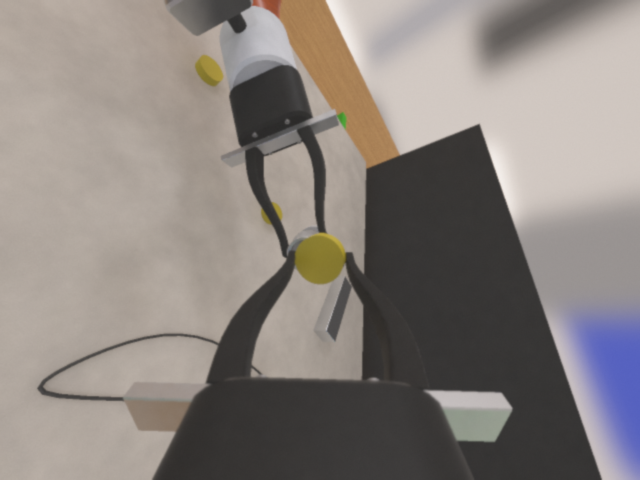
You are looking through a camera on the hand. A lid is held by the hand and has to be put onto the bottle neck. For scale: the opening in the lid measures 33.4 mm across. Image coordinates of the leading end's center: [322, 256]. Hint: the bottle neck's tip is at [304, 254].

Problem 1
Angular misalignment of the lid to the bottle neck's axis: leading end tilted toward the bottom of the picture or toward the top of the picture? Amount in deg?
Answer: 0°
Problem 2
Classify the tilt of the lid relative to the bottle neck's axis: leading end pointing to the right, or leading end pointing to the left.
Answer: Right
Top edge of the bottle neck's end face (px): [304, 237]
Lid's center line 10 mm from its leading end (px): [320, 258]
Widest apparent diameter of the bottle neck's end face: 35 px
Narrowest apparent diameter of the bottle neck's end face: 34 px
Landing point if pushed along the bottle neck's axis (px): [323, 253]
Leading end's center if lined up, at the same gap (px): [303, 257]
